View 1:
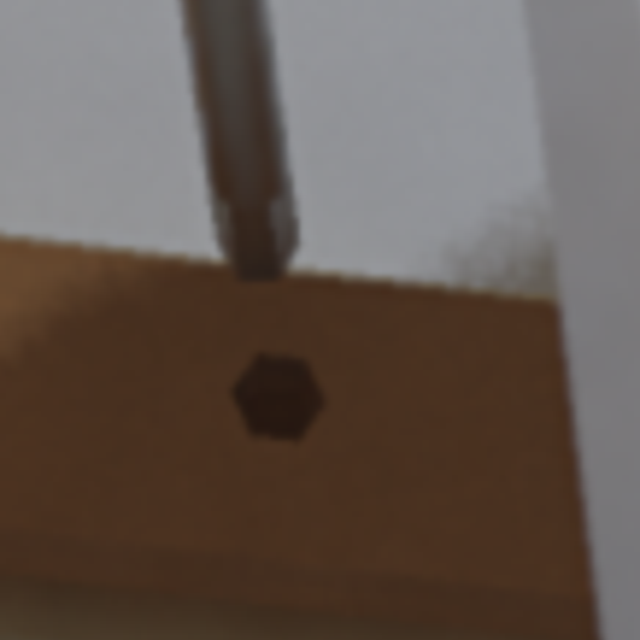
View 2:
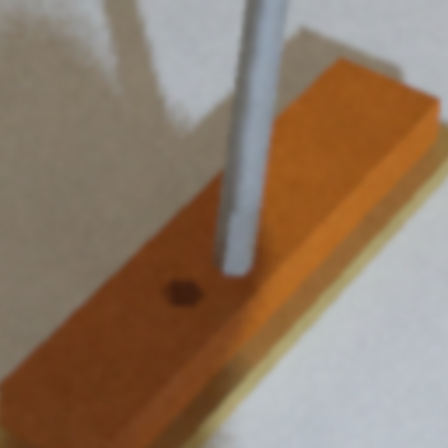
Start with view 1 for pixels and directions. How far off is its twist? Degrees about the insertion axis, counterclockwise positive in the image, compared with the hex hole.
+7
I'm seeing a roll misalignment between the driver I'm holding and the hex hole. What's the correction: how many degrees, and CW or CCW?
7° CW
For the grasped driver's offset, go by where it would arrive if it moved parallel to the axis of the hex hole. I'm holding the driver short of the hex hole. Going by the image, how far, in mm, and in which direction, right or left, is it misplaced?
1.8 mm, left
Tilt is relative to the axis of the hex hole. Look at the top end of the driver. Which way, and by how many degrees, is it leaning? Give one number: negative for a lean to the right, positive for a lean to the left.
+6°
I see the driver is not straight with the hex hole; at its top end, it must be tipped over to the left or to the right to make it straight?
It must be tipped to the right.
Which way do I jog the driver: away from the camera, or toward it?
toward
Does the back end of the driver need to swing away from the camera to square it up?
No
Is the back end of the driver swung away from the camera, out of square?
Yes
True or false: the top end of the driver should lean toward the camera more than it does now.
True
